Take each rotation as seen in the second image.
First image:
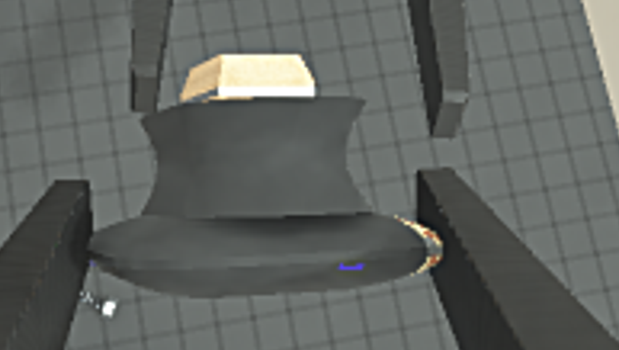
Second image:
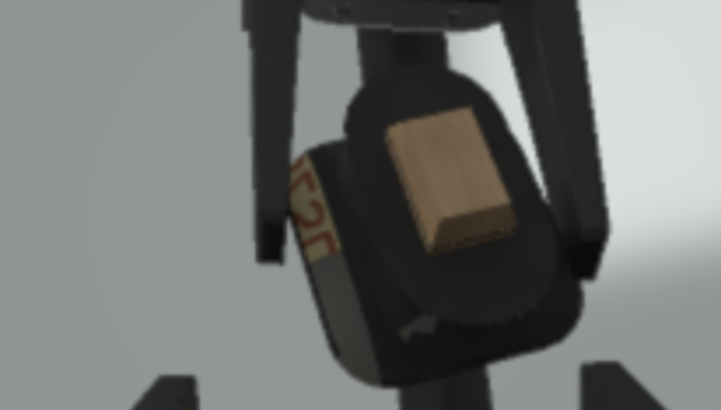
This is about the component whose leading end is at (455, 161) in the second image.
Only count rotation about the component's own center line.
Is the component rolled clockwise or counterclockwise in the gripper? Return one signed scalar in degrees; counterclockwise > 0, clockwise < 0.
18.4
